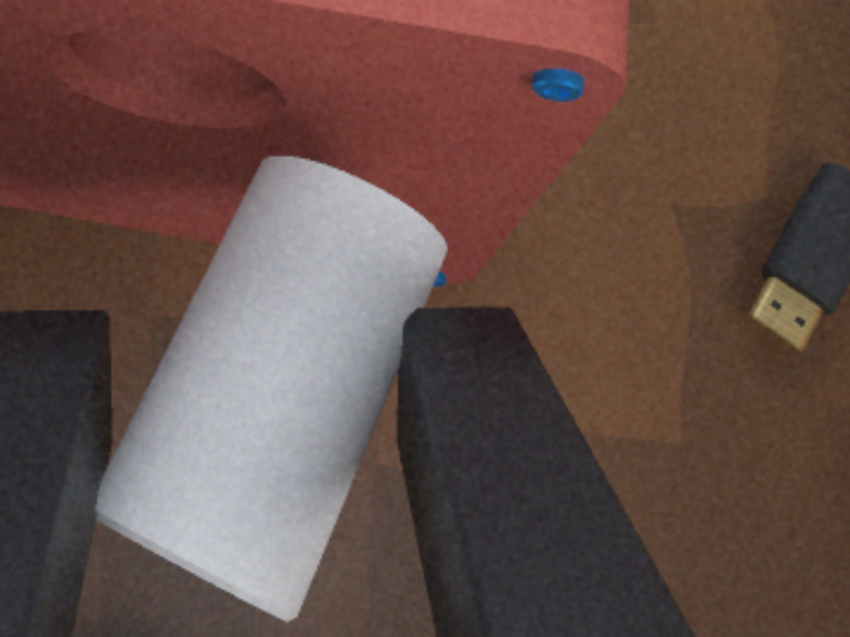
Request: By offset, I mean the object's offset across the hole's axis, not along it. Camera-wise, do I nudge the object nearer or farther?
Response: farther
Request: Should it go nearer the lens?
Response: No
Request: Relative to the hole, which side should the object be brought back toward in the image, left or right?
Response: Left
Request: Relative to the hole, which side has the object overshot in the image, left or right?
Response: Right
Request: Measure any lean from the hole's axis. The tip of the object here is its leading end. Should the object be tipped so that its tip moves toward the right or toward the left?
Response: Its tip should move toward the left.
